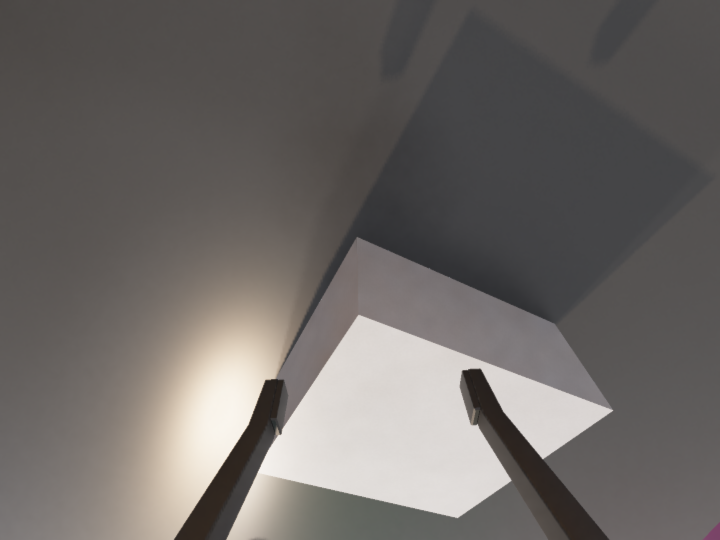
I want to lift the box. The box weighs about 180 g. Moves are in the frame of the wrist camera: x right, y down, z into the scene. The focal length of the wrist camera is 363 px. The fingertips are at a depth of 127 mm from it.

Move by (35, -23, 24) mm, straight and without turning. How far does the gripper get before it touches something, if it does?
About 12 mm

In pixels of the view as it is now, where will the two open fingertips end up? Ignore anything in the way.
(381, 313) and (527, 305)

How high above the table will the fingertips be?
28 mm

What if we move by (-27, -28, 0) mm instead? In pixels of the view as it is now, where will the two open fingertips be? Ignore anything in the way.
(208, 307) and (381, 297)

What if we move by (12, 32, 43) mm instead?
(330, 424) and (459, 417)
